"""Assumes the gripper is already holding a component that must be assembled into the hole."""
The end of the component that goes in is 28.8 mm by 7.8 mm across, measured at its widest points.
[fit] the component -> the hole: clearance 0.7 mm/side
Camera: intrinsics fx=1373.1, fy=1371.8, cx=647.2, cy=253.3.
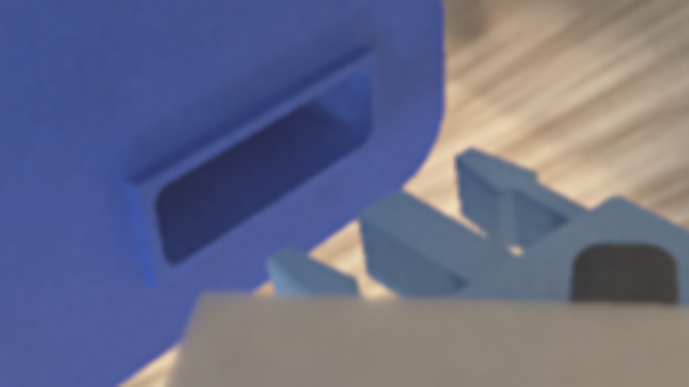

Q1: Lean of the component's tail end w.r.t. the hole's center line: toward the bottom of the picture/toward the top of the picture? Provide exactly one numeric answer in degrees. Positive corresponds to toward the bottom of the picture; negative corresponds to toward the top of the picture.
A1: 6
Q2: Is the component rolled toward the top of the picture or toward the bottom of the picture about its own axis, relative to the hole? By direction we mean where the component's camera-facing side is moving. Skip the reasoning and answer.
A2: Down
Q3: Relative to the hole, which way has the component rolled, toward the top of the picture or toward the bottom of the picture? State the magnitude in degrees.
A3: 3° down
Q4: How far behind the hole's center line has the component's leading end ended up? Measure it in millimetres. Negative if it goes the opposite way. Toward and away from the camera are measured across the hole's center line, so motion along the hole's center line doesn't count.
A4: 3.5
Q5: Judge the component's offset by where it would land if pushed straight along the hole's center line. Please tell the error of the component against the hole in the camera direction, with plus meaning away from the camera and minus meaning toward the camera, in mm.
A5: +3.5 mm
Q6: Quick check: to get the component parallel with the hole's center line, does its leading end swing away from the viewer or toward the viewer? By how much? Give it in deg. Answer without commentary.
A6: 10° toward
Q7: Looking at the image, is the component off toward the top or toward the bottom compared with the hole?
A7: It's off toward the bottom of the image.
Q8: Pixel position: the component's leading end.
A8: (380, 230)
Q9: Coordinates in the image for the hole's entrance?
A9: (273, 163)
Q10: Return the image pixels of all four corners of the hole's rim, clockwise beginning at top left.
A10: (151, 192), (369, 65), (374, 138), (166, 272)
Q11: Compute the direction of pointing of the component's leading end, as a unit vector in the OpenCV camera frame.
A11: [-0.74, -0.40, 0.54]
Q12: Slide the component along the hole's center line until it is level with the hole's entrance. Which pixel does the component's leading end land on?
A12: (285, 189)
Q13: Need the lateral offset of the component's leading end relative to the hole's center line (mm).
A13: 4.0
